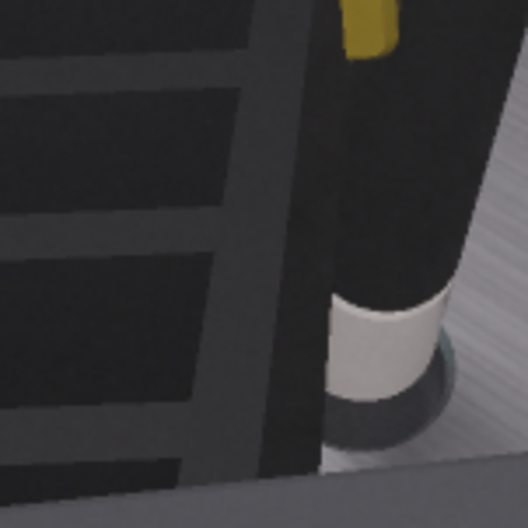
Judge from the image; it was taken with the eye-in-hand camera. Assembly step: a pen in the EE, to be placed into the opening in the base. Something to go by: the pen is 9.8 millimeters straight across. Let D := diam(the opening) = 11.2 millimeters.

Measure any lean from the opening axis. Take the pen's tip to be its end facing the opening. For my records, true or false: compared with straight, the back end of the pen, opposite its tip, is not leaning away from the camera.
True
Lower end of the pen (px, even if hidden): (360, 338)
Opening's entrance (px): (363, 369)
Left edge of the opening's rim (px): (280, 374)
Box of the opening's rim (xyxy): [280, 298, 446, 443]
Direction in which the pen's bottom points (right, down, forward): [-0.17, 0.66, 0.73]
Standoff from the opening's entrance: 0.0048 m
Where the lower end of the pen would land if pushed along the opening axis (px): (362, 379)
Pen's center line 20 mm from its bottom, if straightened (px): (353, 150)
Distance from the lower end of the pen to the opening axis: 0.0008 m
